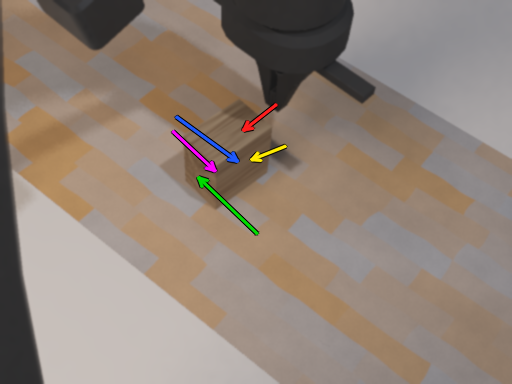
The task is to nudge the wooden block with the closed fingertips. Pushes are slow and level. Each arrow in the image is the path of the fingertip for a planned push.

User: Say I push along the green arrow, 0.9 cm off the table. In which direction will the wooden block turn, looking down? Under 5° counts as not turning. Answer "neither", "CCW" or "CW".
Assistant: CW
